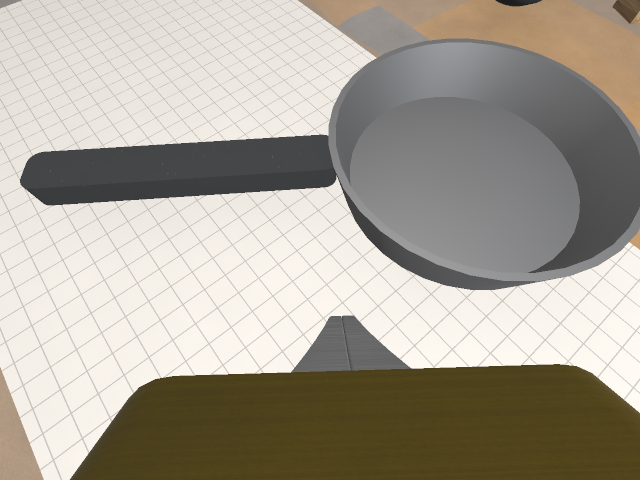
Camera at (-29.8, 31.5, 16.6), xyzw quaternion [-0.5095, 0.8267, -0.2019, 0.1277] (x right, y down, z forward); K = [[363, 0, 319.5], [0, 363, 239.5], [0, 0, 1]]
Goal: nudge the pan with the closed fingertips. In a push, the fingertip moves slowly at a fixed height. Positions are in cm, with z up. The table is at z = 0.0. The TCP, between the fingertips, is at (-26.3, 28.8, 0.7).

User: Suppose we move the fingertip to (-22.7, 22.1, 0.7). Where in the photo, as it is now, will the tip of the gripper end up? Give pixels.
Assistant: (422, 201)

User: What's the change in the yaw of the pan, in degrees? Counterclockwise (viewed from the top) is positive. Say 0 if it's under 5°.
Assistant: 0

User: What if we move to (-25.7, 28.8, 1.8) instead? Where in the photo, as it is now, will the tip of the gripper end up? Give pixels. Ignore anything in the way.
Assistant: (337, 301)

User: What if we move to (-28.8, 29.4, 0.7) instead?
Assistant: (356, 381)

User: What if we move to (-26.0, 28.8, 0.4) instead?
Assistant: (338, 316)
